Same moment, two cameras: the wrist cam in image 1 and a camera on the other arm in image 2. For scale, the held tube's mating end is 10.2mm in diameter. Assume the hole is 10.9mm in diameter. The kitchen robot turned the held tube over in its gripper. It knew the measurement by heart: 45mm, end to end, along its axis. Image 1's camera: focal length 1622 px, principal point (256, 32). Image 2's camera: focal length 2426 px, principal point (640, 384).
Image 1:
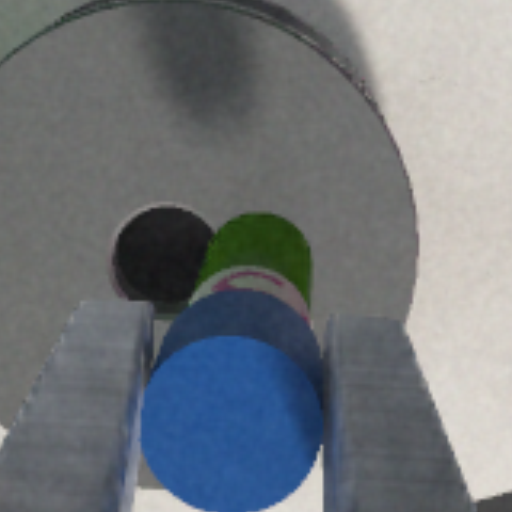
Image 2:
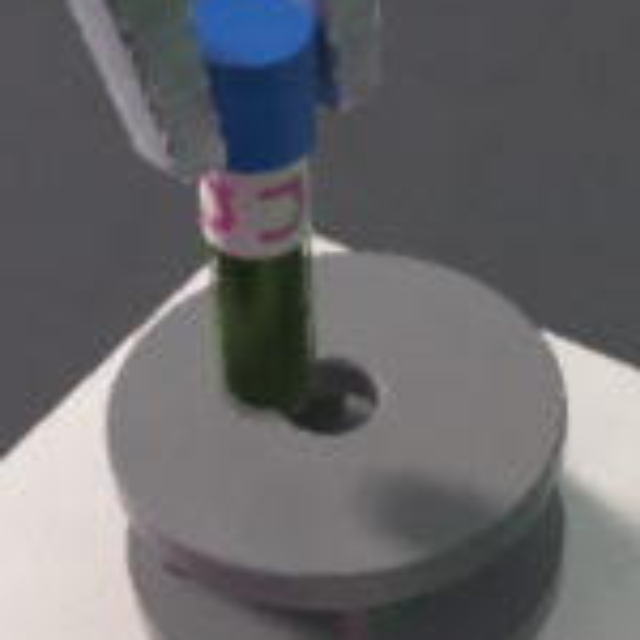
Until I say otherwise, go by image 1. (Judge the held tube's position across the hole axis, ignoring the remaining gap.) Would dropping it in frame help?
Yes
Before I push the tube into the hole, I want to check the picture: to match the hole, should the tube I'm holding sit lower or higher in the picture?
lower
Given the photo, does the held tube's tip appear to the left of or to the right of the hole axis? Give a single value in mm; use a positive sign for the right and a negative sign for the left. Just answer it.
9.2
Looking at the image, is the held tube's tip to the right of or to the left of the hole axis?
right
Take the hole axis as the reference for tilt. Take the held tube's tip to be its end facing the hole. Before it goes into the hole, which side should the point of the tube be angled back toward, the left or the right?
It should be angled back toward the left.
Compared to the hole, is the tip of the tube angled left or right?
Right.
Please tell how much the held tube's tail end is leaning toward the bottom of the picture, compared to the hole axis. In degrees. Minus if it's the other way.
0.0
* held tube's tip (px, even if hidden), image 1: (259, 263)
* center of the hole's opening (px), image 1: (166, 261)
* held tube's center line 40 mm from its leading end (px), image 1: (234, 400)
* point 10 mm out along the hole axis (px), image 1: (160, 287)
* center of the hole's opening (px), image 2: (330, 395)
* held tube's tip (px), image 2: (268, 389)
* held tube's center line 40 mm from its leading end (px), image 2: (247, 75)
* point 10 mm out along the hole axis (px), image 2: (324, 328)
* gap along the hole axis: 8.7 mm
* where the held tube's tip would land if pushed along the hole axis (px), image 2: (274, 447)
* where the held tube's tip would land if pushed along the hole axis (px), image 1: (259, 242)
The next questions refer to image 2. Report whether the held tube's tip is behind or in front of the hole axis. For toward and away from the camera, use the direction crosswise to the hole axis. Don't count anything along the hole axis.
in front
